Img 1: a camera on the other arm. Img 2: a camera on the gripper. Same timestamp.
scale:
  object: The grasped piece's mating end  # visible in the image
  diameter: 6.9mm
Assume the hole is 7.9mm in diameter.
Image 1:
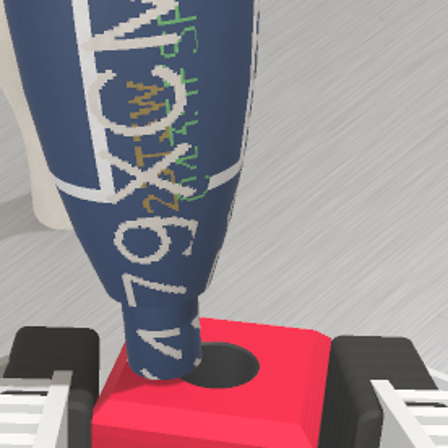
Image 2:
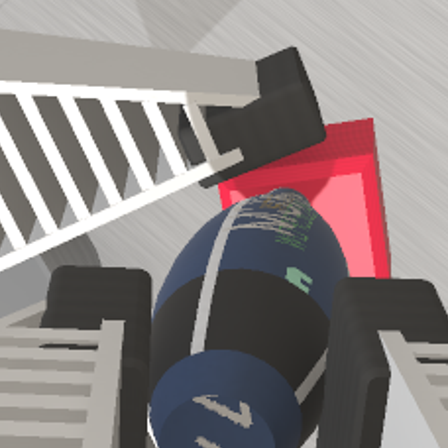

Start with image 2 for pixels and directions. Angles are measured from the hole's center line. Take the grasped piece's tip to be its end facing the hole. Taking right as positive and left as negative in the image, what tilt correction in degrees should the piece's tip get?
-2°
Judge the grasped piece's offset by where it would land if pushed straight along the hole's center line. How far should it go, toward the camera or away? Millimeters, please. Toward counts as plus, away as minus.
-3.9 mm
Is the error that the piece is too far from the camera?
No
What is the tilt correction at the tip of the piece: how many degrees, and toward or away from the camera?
5° toward the camera
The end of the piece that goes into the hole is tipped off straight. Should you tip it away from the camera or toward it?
toward
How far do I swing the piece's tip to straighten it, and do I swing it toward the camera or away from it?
5°, toward the camera
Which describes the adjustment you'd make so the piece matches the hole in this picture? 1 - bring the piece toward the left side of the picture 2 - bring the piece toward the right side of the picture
2
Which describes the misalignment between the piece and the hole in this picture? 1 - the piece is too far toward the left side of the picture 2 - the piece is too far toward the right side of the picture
1
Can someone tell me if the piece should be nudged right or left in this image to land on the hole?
It should be nudged right.
